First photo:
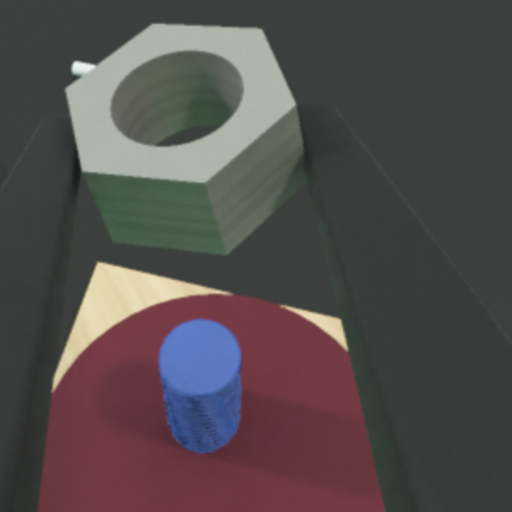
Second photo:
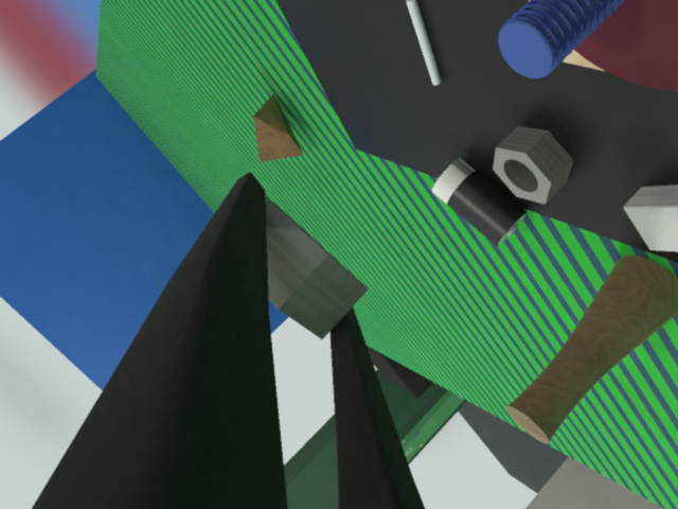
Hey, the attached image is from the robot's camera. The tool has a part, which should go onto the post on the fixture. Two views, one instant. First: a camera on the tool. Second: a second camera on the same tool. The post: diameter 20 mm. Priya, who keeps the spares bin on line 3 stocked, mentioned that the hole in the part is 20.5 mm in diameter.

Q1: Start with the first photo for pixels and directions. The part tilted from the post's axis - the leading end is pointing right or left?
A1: right
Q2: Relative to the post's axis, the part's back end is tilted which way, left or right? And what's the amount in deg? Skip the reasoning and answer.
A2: left, 10°
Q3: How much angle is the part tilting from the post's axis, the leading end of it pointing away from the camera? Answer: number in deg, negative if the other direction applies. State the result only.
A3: -10
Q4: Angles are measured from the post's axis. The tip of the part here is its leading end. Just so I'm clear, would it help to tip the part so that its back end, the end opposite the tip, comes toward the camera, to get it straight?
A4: Yes
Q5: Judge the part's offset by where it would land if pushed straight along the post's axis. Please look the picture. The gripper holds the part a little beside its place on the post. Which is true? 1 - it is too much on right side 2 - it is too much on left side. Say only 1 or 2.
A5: 1
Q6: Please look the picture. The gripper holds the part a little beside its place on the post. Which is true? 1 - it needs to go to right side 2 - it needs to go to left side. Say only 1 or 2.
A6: 2
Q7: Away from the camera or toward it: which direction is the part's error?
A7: Toward the camera.
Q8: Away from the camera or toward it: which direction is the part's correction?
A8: Away from the camera.
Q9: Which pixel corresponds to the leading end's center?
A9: (199, 170)
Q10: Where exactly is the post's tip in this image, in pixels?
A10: (200, 356)
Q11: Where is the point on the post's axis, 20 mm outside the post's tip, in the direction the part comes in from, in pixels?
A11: (198, 321)
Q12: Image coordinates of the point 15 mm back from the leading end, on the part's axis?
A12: (179, 105)
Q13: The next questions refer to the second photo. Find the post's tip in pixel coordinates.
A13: (523, 51)
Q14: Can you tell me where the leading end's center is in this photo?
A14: (315, 240)
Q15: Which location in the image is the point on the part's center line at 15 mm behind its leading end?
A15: (275, 284)
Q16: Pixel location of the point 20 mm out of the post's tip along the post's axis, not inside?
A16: (478, 93)
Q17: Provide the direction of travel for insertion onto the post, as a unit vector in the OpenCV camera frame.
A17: [0.71, -0.67, 0.23]
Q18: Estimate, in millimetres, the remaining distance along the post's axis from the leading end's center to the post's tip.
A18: 83.8 mm
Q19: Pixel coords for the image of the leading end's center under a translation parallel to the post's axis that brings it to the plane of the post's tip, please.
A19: (526, 45)
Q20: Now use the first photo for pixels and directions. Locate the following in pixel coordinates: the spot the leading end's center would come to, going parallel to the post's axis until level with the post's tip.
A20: (207, 363)
